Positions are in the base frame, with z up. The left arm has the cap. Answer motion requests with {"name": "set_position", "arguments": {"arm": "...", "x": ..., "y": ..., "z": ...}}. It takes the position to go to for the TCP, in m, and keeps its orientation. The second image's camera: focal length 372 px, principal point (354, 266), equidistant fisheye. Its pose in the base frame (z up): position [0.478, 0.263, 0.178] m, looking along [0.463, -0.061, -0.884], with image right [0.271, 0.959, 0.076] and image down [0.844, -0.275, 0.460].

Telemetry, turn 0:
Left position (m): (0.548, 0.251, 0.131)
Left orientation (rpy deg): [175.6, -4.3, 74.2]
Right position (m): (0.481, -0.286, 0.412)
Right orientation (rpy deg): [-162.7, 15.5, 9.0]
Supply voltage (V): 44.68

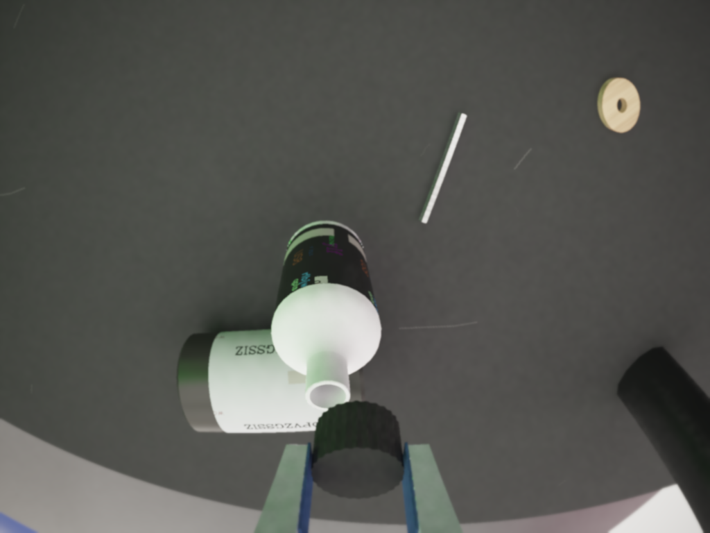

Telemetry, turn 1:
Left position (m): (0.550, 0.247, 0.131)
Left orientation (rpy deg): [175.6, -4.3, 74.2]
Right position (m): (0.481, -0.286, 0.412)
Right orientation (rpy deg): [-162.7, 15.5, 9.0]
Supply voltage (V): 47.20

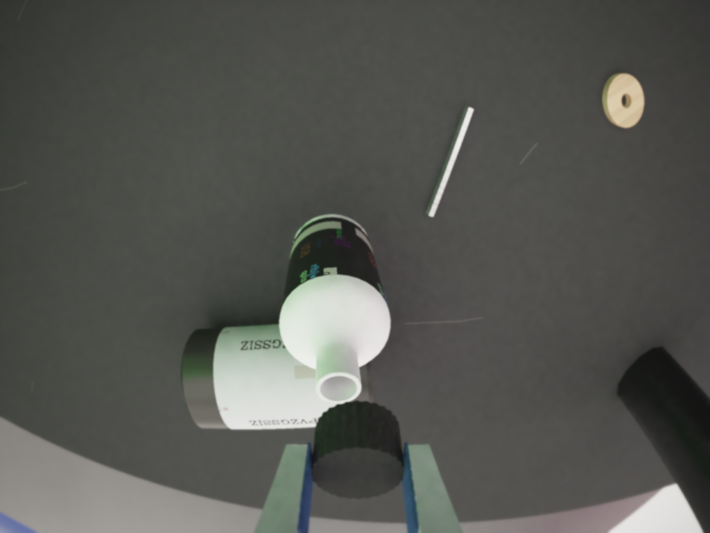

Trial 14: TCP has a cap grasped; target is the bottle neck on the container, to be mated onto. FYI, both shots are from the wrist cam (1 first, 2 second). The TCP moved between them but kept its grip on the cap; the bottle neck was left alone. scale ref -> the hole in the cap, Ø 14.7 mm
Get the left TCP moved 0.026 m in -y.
{"name": "set_position", "arguments": {"arm": "left", "x": 0.550, "y": 0.221, "z": 0.131}}
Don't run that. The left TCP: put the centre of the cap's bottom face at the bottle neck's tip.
{"name": "set_position", "arguments": {"arm": "left", "x": 0.557, "y": 0.241, "z": 0.108}}
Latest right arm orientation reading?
[-162.7, 15.5, 9.0]
